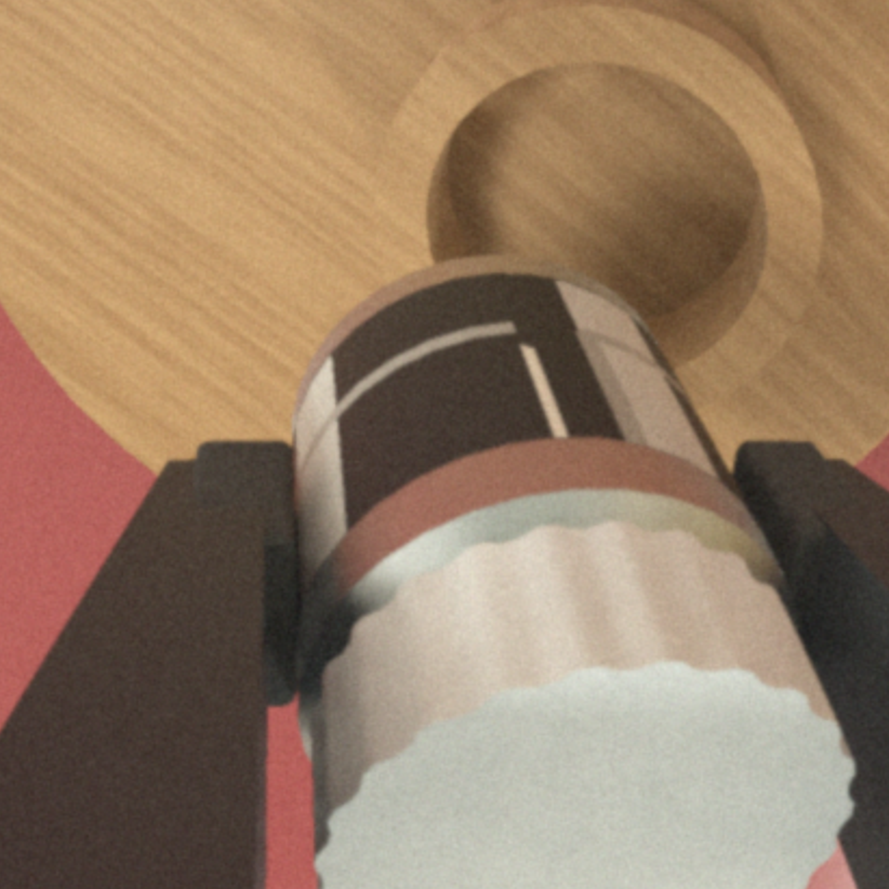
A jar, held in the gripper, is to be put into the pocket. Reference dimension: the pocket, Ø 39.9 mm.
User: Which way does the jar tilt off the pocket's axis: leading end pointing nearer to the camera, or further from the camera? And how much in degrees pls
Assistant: further, 1°
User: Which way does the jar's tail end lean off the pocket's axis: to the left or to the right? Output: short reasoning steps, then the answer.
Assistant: Leading end at [482, 421]
50 mm back along its center line: [590, 855]
If it were straight, that would be at [359, 836]
The difference has a component of 229.6 px to the right
At about 16.09 px/mm, that's 229.6 / 16.09 = 14.3 mm
Its tail end leans asin(14.3 / 50) = 17° that way, so its leading end points to the left
So: right
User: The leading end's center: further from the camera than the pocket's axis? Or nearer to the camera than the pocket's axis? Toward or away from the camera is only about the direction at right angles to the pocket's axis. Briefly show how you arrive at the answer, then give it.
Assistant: Leading end at [482, 421], pocket at [596, 231]
Gap along the axis ≈ 32.5 mm
Pushed straight in, it lands at [519, 283]
Its miss has a component of 67.5 px further from the camera
Scale that way ≈ 7.84 px/mm
Offset = 67.5 / 7.84 = 8.6 mm
So: further
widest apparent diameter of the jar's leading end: 335 px
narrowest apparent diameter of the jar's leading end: 283 px
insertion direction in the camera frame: [0.30, -0.58, 0.75]
